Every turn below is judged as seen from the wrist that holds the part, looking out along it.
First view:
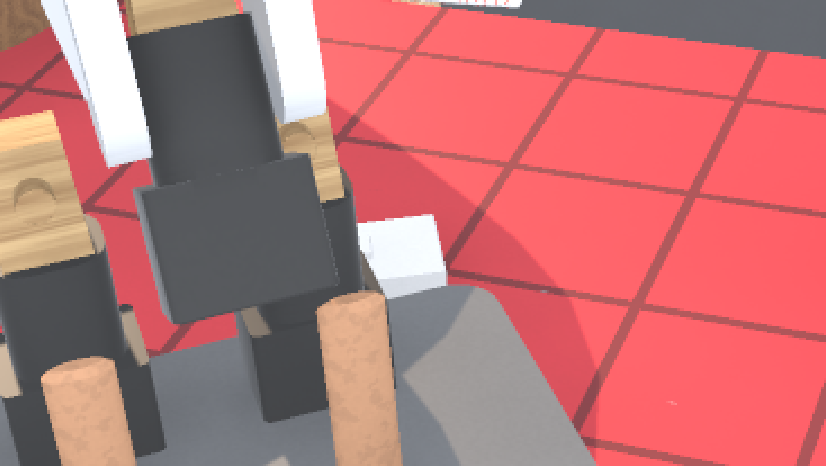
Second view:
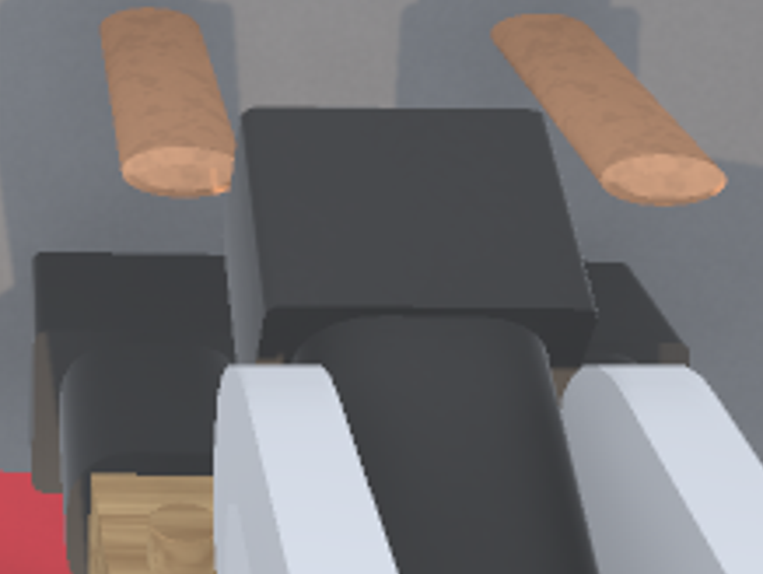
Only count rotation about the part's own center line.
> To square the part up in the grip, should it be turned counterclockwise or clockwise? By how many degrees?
1 deg clockwise
